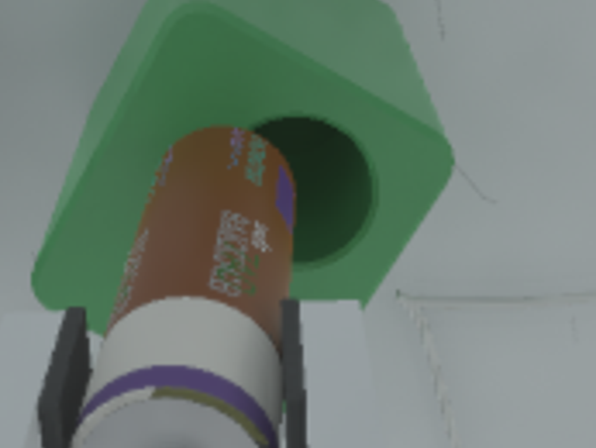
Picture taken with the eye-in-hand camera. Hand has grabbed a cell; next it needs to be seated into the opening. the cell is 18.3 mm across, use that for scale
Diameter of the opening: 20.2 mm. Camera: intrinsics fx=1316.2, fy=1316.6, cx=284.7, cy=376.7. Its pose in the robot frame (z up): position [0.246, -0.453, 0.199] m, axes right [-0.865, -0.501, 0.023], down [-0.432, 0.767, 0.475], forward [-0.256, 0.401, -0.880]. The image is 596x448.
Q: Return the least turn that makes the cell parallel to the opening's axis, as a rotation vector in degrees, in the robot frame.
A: [3, -2, 0]

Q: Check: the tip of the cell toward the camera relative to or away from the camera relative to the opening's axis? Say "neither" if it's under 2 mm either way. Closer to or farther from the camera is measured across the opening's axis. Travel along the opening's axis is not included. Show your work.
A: Tip at (224, 193), opening at (295, 194)
Gap along the axis ≈ 0.7 mm
Pushed straight in, it lands at (224, 191)
Its miss has a component of 4.4 px toward the camera
Scale that way ≈ 7.34 px/mm
Offset = 4.4 / 7.34 = 0.6 mm
Final answer: neither

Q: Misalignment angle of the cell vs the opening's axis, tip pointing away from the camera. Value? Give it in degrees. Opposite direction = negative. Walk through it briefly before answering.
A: Tip at (224, 193)
50 mm back along its center line: (187, 391)
If it were straight, that would be at (215, 378)
The difference has a component of 13.6 px away from the camera
At about 9.21 px/mm, that's 13.6 / 9.21 = 1.5 mm
Its tail end leans asin(1.5 / 50) = 2° that way, so its tip points toward the camera
Final answer: -2

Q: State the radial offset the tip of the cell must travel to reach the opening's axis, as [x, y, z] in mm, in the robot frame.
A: [-8.2, -4.1, 0.0]

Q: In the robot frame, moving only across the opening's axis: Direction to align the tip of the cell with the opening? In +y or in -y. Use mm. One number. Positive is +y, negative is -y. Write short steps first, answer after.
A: Move right ≈ 9.1 mm, along [-0.86, -0.51, 0.00]
Move away from the camera ≈ 0.6 mm, along [-0.51, 0.86, 0.00]
y: 9.1 × -0.51 + 0.6 × 0.86 = -4.1 mm
Final answer: -4.1

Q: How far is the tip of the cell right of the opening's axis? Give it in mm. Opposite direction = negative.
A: -9.1

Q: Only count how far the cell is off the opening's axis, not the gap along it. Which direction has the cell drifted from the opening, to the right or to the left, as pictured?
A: It has drifted to the left.
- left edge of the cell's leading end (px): (153, 192)
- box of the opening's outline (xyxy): [218, 119, 372, 265]
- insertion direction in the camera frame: [-0.02, -0.47, 0.88]
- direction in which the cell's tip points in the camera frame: [0.03, -0.50, 0.87]
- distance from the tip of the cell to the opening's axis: 9.2 mm
